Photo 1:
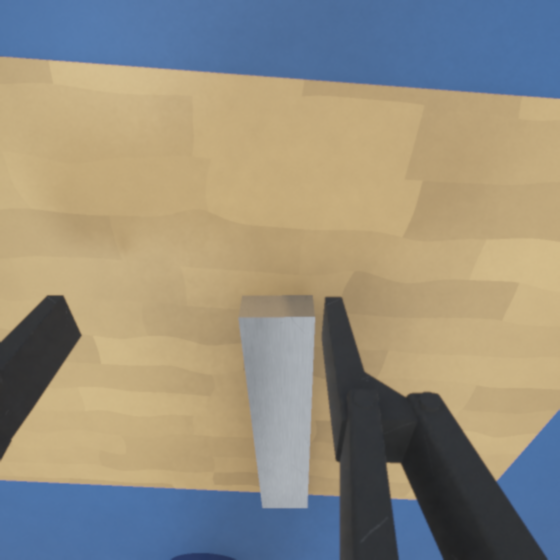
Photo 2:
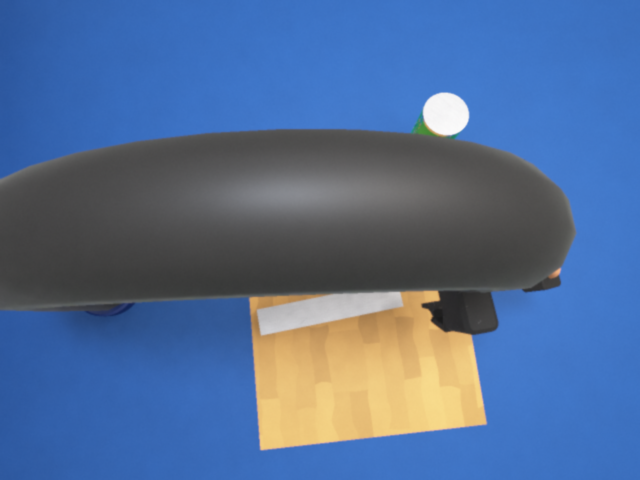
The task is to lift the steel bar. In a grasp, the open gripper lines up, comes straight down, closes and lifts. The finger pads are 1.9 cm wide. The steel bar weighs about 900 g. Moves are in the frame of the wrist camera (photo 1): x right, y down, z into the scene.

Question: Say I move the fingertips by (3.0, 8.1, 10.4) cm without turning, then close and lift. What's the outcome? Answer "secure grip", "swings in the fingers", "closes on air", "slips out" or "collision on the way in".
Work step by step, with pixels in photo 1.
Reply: Open fingertips: (214, 425) and (349, 427)
Their height above the table: 0.9 cm
Way in: clear.
The fingers overlap it by 0.8 cm from their tips.
Width at the pads: 3.5 cm
Once gripped, the pads press on it head-on.
Weight: about 900 g
Center of mass: (281, 425), 0.1 cm horizontally from the middle of where it's gripped
The pads can hold that.
Answer: secure grip

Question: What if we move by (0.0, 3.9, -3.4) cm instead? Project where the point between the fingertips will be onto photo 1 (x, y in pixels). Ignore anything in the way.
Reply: (166, 486)

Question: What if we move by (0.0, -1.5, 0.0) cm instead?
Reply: (197, 272)
